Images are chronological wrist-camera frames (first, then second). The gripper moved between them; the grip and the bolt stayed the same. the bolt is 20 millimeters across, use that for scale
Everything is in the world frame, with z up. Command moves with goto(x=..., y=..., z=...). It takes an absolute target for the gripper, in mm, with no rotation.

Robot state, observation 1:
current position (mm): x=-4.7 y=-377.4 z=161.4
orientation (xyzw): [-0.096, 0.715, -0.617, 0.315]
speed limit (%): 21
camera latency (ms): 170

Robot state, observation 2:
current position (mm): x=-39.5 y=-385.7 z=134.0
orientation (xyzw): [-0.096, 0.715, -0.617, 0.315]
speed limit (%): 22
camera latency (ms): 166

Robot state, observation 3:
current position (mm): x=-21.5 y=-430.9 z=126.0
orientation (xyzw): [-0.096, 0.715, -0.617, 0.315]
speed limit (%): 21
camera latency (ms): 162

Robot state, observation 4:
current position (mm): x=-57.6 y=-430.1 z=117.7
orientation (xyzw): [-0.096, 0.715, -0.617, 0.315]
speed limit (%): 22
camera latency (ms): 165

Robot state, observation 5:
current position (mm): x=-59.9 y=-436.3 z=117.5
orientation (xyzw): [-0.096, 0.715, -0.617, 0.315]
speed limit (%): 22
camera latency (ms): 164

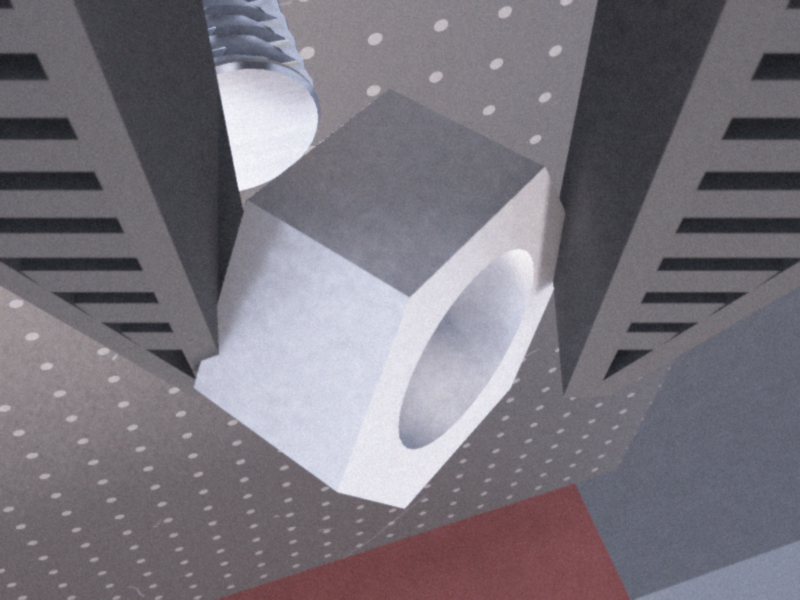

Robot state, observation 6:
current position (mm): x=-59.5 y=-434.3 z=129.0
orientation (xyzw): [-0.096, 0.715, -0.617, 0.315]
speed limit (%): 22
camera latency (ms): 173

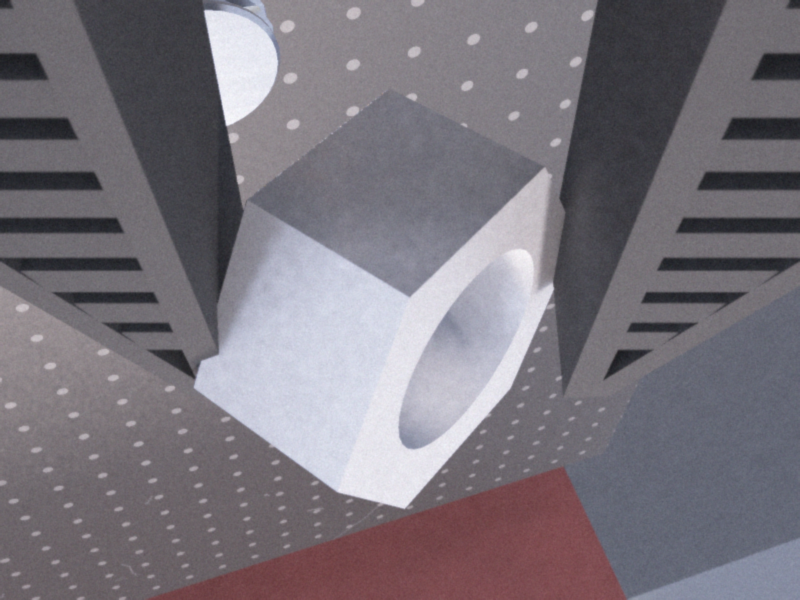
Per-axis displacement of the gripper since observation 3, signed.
x=-38.0 y=-3.4 z=3.0
